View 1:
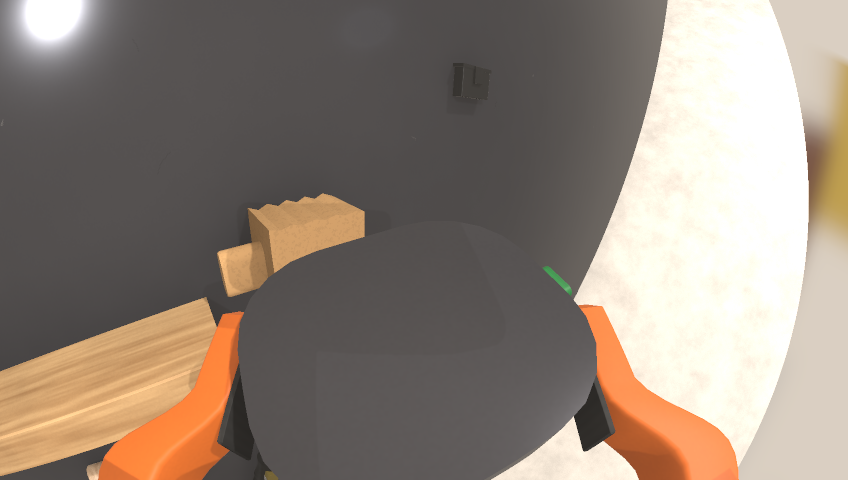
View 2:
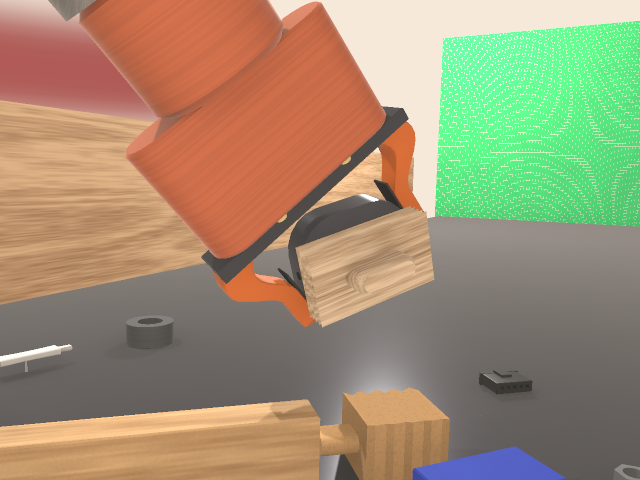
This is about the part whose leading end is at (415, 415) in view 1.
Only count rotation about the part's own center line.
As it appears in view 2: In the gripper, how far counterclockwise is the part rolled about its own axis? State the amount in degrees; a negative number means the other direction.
-25
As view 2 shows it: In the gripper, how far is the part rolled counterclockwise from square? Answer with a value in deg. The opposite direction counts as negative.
-25
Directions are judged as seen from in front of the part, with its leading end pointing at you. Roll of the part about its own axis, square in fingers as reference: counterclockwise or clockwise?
Clockwise
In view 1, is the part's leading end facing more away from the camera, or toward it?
Away
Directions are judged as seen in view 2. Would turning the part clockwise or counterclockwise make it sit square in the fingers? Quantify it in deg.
25° counterclockwise
